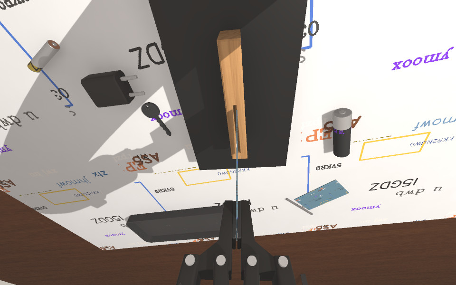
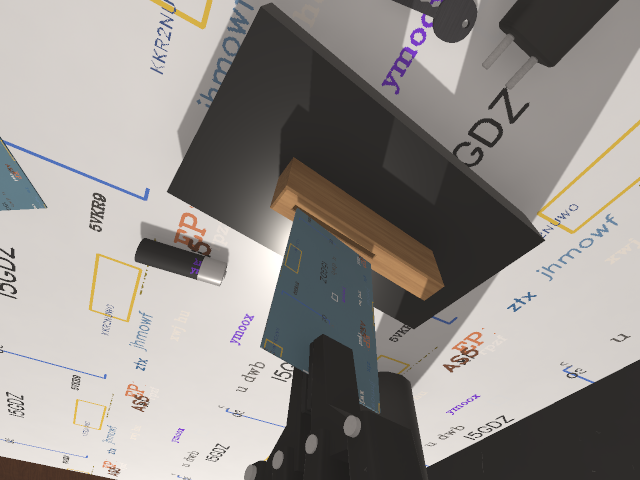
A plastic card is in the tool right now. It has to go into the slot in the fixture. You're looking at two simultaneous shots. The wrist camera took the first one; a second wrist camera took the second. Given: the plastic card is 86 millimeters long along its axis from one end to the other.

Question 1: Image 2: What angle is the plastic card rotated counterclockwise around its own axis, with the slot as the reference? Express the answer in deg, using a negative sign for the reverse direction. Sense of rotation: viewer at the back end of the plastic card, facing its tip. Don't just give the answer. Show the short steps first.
Across its tip, its midline runs from (299, 209) to (368, 262)
Matched to the slot, that would run from (296, 212) to (371, 260)
So it's rolled about 5° clockwise
Answer: -5
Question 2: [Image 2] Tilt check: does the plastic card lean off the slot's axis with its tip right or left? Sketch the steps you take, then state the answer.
Tip at (335, 237)
50 mm back along its center line: (330, 305)
If it were straight, that would be at (334, 307)
The difference has a component of 4.4 px left
At about 2.33 px/mm, that's 4.4 / 2.33 = 1.9 mm
Its back end leans asin(1.9 / 50) = 2° that way, so its tip points right
Answer: right
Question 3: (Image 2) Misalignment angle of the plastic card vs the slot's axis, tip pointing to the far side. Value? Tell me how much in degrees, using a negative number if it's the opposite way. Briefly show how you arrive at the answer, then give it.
Tip at (335, 237)
50 mm back along its center line: (330, 305)
If it were straight, that would be at (334, 307)
The difference has a component of 2.2 px to the near side
At about 1.57 px/mm, that's 2.2 / 1.57 = 1.4 mm
Its back end leans asin(1.4 / 50) = 2° that way, so its tip points to the far side
Answer: 2
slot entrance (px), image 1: (236, 131)
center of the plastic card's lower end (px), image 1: (236, 134)
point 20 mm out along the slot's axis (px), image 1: (236, 145)
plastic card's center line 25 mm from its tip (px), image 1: (236, 153)
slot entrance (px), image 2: (335, 233)
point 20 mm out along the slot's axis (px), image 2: (335, 256)
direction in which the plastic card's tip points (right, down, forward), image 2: [0.08, -0.59, 0.81]
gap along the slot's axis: 4.1 mm
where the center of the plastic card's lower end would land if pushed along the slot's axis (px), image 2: (335, 233)
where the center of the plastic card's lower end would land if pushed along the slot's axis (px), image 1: (236, 131)
